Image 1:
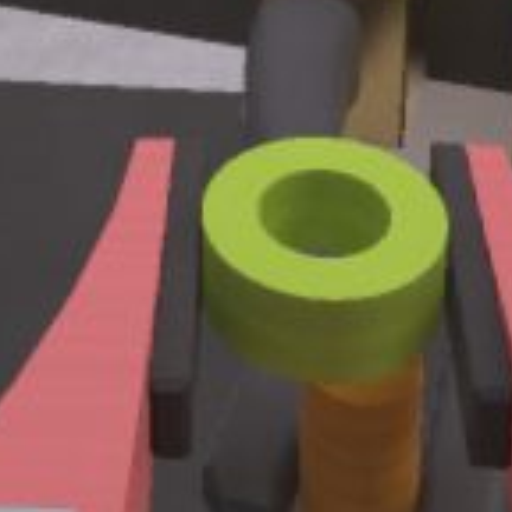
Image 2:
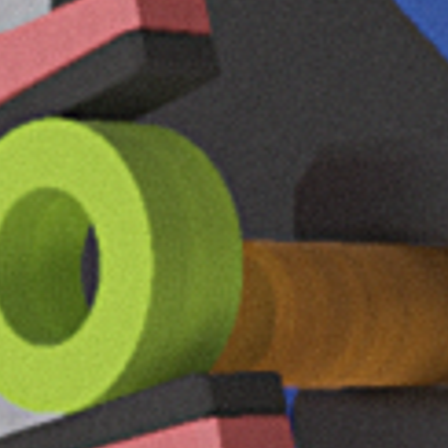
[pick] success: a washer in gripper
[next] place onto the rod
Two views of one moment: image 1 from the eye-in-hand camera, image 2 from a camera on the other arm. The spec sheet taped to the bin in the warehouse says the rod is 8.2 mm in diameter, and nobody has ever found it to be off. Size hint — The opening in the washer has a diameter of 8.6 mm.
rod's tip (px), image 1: [362, 347]
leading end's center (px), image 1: [321, 294]
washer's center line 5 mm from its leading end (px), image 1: [323, 230]
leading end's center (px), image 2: [135, 267]
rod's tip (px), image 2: [228, 314]
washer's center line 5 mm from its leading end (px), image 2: [64, 267]
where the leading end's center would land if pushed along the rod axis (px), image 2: [207, 269]
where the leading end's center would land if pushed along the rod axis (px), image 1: [320, 355]
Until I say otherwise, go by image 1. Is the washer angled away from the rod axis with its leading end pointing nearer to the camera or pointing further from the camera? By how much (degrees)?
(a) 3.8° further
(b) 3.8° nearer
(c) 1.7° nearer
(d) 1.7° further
c
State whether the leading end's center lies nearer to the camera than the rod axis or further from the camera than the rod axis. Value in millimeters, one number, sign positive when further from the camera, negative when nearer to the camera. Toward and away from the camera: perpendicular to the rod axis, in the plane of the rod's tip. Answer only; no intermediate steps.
-1.0
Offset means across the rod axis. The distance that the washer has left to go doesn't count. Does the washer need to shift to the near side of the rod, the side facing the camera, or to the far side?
far
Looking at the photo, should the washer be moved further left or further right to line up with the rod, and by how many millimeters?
Further right, 2.8 mm
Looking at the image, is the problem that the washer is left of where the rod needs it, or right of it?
It's left of it.
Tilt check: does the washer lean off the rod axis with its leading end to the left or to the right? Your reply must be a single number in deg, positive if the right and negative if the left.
-0.9
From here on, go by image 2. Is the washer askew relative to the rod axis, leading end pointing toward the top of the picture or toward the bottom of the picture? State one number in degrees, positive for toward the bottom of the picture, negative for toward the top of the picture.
-0.5
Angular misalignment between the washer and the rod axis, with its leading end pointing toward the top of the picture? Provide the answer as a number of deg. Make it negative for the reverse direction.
0.5
